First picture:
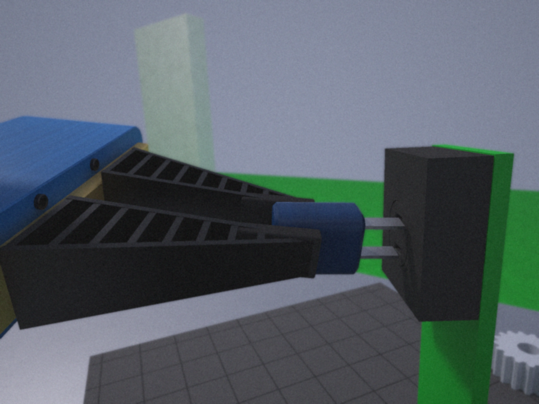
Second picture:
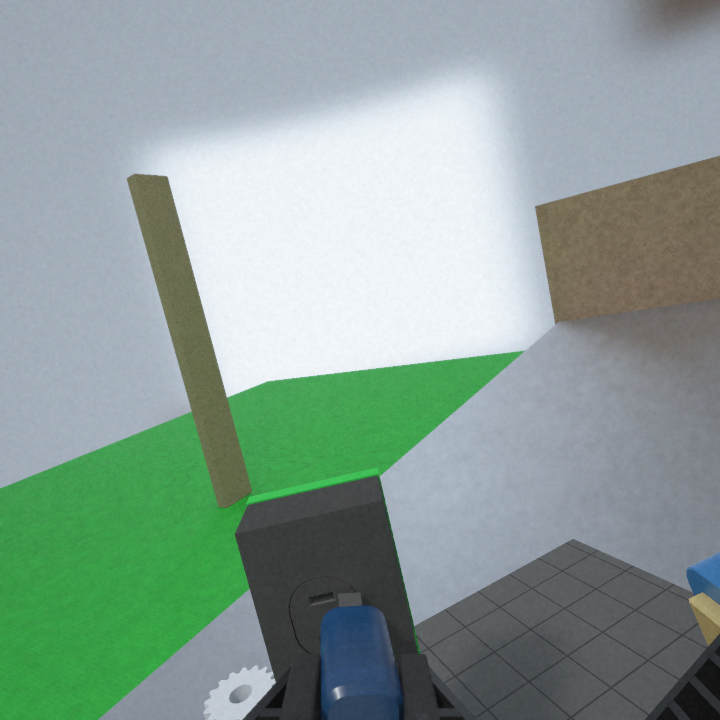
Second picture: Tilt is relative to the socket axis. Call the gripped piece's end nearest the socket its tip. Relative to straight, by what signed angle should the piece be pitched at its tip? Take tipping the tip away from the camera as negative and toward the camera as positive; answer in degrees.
+4.4°
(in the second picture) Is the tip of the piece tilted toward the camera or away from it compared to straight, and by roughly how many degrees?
Away from the camera, 4.4°
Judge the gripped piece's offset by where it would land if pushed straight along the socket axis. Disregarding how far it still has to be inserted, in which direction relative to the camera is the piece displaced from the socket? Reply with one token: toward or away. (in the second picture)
toward
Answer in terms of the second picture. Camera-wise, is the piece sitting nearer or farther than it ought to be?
nearer
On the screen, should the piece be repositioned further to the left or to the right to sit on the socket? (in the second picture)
It should be repositioned further to the left.
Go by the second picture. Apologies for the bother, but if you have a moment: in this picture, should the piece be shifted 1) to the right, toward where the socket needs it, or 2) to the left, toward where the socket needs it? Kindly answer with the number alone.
2
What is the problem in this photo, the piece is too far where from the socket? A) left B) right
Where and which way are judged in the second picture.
B
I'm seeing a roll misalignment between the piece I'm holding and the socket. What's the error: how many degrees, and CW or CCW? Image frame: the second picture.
12.9° CW
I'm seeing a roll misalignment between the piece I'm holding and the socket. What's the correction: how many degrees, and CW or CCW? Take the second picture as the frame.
12.9° CCW
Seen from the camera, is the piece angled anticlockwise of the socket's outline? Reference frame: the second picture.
No
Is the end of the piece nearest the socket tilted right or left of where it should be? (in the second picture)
left
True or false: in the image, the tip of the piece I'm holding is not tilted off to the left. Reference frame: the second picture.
False
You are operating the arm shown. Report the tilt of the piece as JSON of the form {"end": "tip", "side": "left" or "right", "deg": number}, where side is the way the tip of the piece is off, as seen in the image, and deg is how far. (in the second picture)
{"end": "tip", "side": "left", "deg": 2.8}
